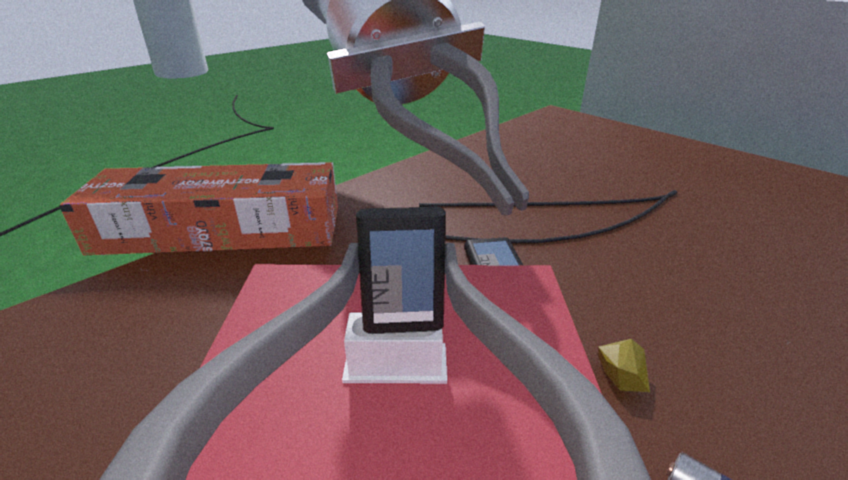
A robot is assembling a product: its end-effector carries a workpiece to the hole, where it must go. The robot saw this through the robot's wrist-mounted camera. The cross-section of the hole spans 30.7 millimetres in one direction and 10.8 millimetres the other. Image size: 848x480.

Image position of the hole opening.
[394, 326]
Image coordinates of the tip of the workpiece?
[403, 327]
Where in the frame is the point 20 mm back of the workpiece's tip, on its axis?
[402, 276]
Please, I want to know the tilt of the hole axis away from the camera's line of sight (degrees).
47
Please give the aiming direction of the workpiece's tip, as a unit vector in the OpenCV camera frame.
[0.00, 0.93, 0.38]
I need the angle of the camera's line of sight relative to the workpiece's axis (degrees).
57
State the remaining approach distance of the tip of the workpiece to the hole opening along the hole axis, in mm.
3 mm
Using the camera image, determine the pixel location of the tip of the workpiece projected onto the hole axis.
[394, 319]
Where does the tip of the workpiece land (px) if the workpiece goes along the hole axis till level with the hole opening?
[403, 333]
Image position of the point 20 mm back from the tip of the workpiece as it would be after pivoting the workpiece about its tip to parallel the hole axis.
[402, 282]
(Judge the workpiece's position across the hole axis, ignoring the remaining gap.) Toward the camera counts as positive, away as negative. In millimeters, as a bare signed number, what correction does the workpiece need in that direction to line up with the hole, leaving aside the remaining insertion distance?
-4
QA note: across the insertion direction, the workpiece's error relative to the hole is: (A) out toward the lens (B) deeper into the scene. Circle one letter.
A
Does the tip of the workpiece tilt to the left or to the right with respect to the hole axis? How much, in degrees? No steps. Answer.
1 degree left
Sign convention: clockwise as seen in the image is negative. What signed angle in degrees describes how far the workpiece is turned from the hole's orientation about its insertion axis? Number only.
5
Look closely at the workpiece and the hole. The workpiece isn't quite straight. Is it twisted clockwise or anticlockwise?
anticlockwise
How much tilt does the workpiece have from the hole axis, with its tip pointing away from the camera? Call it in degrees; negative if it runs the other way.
-10
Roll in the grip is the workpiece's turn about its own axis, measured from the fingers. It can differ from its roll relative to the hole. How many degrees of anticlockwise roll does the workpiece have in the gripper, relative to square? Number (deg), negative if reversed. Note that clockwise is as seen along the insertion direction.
5
